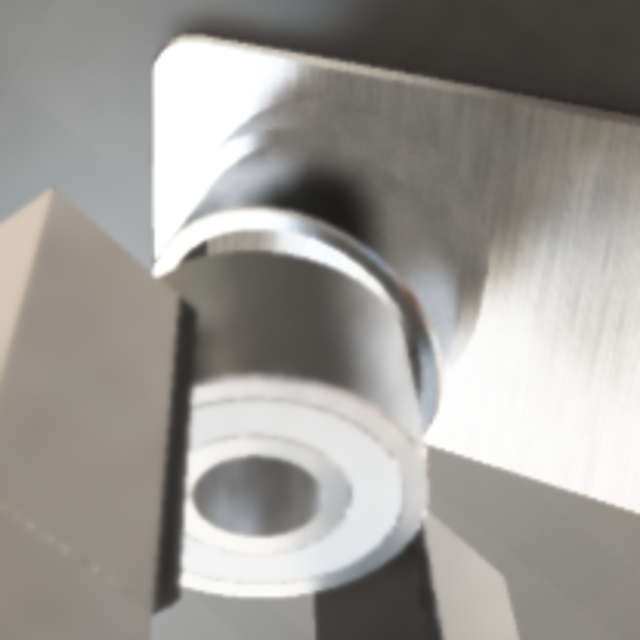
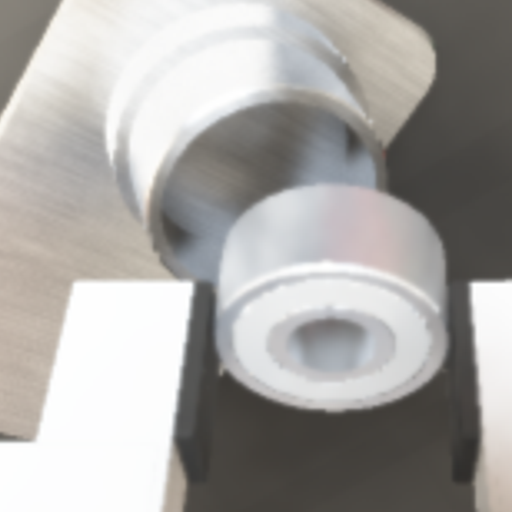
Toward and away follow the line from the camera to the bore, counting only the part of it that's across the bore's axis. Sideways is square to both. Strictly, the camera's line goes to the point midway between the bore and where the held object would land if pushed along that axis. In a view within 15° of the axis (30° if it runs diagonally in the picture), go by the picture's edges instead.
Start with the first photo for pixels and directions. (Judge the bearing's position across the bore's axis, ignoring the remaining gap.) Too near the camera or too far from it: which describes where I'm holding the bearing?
Too near the camera.

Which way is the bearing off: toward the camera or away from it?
Toward the camera, 6.4 mm.

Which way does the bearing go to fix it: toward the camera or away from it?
Away from the camera, 6.4 mm.

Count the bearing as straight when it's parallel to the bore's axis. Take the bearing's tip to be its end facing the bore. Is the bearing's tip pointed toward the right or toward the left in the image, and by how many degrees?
Toward the left, 22°

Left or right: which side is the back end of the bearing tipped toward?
Right
